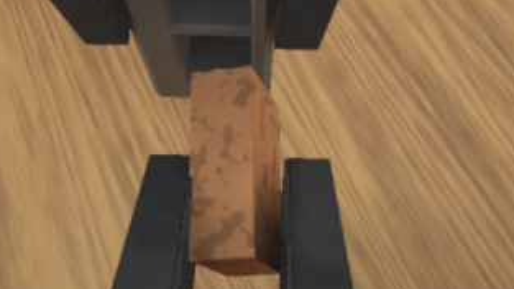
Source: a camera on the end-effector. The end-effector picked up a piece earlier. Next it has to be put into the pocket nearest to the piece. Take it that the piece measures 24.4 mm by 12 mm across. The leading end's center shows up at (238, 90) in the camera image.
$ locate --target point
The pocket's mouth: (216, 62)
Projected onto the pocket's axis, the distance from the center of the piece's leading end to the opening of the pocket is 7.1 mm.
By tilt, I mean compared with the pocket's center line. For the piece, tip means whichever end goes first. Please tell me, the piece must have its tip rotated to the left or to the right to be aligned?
To the right.
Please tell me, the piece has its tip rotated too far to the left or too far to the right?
Too far to the left.
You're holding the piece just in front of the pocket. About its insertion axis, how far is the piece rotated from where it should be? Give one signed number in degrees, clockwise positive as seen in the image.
-14°
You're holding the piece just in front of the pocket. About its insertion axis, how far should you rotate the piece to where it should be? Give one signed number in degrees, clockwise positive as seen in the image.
+14°
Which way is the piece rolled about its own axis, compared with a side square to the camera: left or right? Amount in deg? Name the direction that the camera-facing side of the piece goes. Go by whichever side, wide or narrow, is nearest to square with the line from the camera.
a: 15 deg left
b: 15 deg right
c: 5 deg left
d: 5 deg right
a
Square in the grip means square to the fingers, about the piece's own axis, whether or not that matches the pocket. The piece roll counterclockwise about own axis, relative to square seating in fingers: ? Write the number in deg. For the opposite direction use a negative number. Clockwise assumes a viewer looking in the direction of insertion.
15
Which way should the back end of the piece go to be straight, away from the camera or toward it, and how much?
Away from the camera, 2 degrees.
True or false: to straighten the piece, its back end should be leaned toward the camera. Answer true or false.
false
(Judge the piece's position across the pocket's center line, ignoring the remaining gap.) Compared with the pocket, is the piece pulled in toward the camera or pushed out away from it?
Pulled in
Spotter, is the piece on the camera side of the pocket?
Yes
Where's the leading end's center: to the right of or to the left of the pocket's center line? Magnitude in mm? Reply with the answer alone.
4.7 mm right
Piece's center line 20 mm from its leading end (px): (238, 185)
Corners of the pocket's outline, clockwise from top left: (175, 36), (250, 38), (251, 84), (187, 83)
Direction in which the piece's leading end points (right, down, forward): [-0.02, -0.92, 0.38]
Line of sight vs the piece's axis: 69 deg
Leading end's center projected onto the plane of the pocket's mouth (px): (239, 59)
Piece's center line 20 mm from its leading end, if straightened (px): (234, 186)
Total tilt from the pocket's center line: 3 deg
